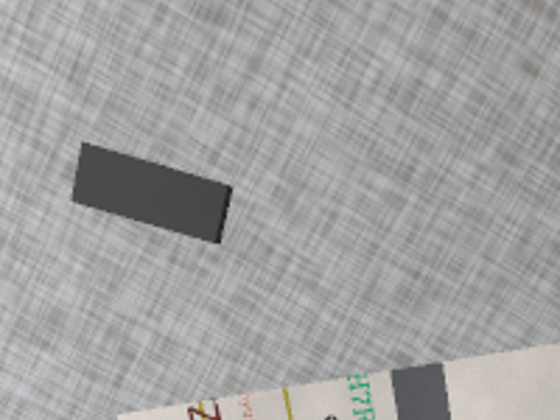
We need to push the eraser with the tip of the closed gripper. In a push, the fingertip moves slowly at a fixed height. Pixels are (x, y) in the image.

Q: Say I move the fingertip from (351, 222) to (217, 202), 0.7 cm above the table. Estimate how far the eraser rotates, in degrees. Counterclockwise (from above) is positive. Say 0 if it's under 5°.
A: 0
